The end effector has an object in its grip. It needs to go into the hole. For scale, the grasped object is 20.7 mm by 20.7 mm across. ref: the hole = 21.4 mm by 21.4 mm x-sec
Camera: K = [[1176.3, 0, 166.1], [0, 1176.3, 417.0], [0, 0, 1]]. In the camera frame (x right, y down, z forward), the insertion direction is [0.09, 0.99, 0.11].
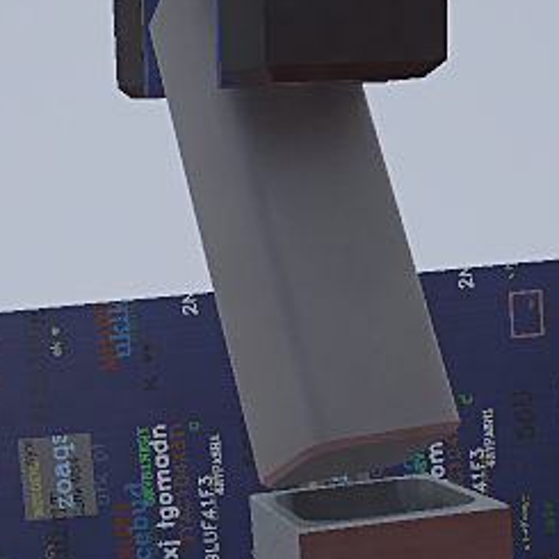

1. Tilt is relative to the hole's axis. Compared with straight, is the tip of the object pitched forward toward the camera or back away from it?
The tip is pitched forward toward the camera.

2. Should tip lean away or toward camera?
away

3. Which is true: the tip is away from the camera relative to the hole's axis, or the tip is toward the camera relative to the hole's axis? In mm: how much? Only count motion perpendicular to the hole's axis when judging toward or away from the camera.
1 mm toward

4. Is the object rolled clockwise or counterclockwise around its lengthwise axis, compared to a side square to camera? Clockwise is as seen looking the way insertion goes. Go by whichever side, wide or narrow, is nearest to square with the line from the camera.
Counterclockwise

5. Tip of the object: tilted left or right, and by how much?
Right by 10.3°

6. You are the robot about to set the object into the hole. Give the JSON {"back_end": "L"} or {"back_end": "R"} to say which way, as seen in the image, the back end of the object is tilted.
{"back_end": "L"}

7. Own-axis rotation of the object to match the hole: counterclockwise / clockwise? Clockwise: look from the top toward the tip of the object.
Clockwise

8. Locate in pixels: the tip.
(359, 460)

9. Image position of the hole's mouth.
(369, 498)

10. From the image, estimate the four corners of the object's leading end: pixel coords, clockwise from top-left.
(262, 490), (318, 451), (463, 428), (393, 467)

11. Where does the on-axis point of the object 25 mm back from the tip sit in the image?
(309, 273)

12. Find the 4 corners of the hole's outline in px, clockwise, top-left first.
(266, 494), (420, 476), (487, 502), (309, 524)

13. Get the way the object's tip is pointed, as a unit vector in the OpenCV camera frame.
[0.22, 0.95, -0.23]

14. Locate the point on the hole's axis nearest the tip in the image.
(366, 458)

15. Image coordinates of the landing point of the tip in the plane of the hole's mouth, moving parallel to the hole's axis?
(362, 500)
